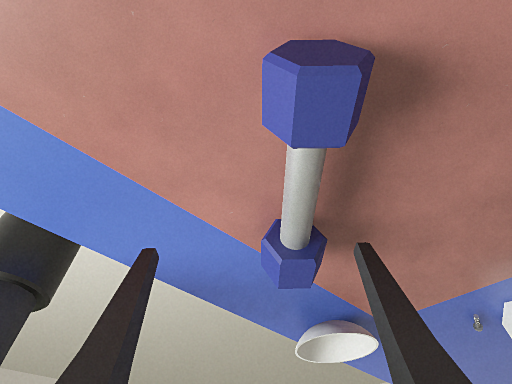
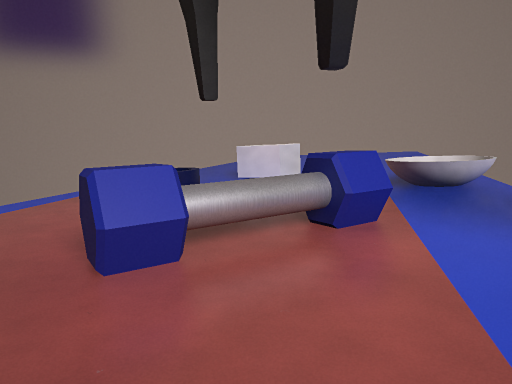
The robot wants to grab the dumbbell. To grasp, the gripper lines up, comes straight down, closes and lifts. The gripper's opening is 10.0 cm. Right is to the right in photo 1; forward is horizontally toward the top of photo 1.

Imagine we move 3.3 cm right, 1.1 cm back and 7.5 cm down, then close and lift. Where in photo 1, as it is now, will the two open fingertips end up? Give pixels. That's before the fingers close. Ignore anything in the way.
(231, 175) and (367, 172)

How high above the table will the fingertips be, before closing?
0.7 cm

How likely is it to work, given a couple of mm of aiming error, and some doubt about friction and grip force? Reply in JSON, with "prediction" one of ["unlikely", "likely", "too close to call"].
{"prediction": "likely"}

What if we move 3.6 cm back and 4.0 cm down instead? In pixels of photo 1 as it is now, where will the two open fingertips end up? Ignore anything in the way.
(183, 235) and (326, 231)

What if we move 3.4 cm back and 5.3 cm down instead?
(186, 219) and (323, 216)

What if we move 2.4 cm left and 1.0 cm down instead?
(116, 237) and (304, 232)
